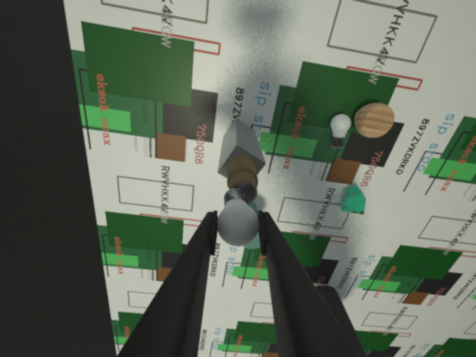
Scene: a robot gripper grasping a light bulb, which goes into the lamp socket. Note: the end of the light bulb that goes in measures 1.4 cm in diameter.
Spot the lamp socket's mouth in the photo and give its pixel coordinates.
(243, 192)

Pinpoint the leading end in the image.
(234, 196)

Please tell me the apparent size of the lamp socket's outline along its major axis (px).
24 px

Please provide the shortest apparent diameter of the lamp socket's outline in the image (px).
20 px

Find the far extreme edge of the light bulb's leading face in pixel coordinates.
(234, 205)

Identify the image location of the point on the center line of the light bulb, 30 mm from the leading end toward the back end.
(238, 225)

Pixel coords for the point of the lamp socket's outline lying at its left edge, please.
(231, 193)

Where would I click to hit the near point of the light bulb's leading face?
(234, 187)

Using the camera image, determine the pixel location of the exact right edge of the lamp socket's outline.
(255, 192)

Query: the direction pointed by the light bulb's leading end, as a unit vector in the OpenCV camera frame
[-0.08, -0.44, 0.89]

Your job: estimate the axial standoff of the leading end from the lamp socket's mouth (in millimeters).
2.1 mm

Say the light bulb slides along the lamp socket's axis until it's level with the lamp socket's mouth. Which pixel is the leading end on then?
(234, 195)

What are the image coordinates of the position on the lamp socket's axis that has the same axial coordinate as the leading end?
(243, 194)

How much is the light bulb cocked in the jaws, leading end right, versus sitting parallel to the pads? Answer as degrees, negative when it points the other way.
-5

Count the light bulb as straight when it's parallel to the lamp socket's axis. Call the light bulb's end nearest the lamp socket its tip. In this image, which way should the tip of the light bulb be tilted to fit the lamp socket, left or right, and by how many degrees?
Right, 4 degrees

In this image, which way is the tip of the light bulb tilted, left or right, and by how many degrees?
Left, 4 degrees
